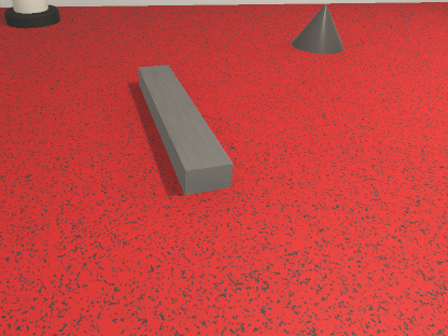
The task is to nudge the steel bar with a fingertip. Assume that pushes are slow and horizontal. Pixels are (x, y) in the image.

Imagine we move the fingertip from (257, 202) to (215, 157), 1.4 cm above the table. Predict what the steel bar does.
It slides along with almost no turn.
